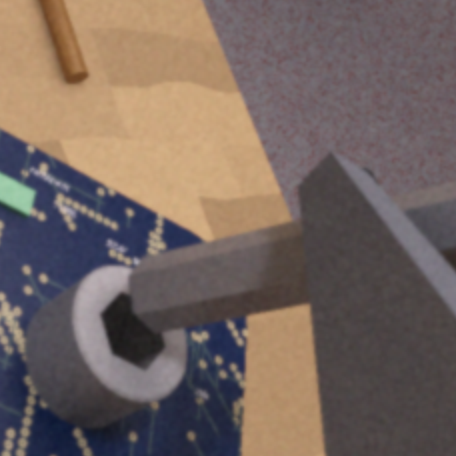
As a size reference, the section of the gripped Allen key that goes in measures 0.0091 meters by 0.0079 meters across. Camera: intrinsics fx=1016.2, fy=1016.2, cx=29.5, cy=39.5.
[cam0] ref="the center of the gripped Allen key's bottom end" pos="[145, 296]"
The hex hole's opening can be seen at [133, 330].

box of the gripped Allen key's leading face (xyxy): [128, 265, 161, 327]
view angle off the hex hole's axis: 42 deg
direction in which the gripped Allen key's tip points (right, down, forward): [-0.79, 0.32, 0.53]
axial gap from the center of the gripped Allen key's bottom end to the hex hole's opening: 4.2 mm
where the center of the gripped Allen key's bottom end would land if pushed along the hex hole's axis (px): [125, 308]
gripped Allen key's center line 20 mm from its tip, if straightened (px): [253, 230]
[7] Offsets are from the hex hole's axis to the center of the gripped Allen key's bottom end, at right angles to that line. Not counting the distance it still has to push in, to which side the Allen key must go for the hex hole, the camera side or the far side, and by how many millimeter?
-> To the camera side, 0.7 mm.
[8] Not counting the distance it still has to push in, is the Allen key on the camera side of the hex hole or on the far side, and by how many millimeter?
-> On the far side, 0.7 mm.
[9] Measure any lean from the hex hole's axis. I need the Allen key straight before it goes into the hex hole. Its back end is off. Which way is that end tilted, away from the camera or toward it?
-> Away from the camera.
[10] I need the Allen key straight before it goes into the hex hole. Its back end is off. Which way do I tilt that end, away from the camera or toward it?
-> Toward the camera.
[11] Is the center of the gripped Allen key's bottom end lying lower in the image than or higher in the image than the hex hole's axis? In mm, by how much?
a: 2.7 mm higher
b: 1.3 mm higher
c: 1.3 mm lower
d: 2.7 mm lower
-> a
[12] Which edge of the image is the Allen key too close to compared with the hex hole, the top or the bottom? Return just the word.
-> top
